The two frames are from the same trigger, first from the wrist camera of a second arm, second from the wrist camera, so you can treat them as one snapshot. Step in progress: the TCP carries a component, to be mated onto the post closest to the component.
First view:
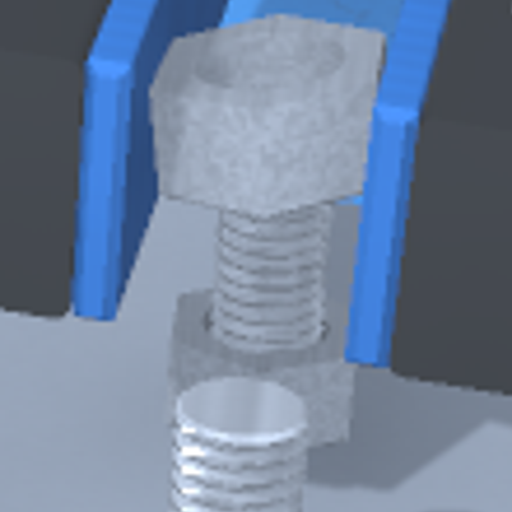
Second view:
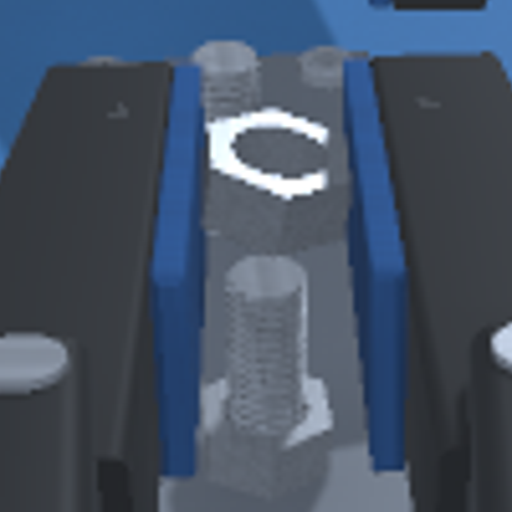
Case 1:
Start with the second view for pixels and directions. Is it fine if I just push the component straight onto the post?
Not yet. Tilt the component's top 9° left, pivoting on its bottom. Shift the component 5.2 mm away from the camera. Then slide it straight on.
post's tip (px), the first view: (243,406)
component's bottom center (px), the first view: (277,170)
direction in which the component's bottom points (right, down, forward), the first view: [0.08, 0.90, 0.43]
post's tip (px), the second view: (267,275)
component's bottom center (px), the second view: (268,214)
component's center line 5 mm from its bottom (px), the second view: (280,152)
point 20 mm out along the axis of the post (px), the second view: (269,35)
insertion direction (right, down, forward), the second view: [0.00, 0.89, 0.46]
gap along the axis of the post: 8.9 mm
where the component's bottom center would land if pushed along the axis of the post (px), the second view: (267,317)
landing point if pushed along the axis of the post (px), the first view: (262,354)
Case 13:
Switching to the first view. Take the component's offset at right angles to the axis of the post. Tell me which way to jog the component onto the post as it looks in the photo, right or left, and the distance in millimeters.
Left, 0.7 millimeters
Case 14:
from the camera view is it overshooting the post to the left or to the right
to the right
